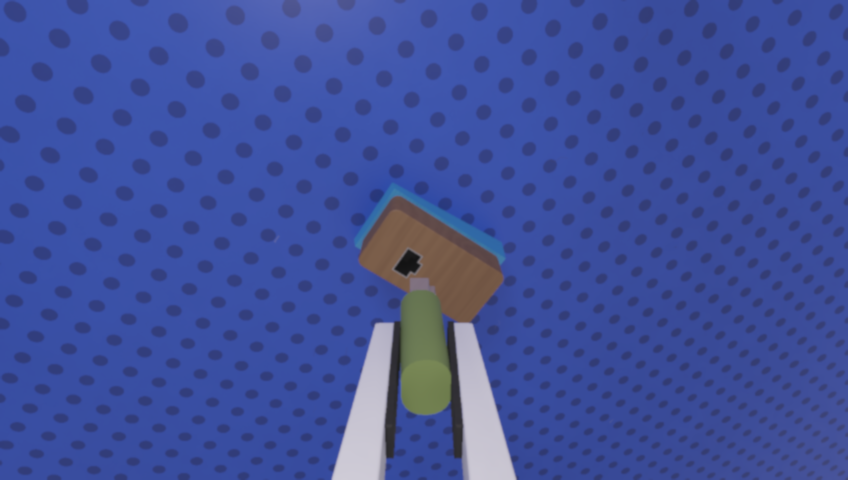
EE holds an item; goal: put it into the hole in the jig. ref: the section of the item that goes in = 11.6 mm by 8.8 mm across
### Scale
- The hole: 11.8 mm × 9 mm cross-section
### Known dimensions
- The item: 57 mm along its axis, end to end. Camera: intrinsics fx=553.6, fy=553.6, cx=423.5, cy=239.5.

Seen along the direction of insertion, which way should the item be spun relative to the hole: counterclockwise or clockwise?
It should be spun clockwise.
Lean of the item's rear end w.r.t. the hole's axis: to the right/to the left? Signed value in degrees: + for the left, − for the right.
-1.8
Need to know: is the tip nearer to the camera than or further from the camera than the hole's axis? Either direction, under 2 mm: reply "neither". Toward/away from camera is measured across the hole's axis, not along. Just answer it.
Nearer
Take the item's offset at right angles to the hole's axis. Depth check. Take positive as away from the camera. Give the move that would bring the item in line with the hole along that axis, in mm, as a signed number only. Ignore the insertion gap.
+8.7
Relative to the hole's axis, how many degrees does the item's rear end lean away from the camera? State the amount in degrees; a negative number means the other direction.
-2.6
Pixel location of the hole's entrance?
(407, 263)
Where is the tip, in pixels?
(419, 292)
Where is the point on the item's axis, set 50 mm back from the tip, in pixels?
(425, 373)
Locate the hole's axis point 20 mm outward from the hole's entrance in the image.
(406, 284)
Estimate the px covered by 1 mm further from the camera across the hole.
2.1
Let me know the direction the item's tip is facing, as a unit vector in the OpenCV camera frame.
[-0.04, -0.35, 0.94]
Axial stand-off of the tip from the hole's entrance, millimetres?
42.4 mm
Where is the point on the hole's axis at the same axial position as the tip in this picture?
(405, 313)
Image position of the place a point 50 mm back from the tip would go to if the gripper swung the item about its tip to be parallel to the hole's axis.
(419, 379)
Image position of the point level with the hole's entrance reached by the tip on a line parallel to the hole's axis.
(419, 244)
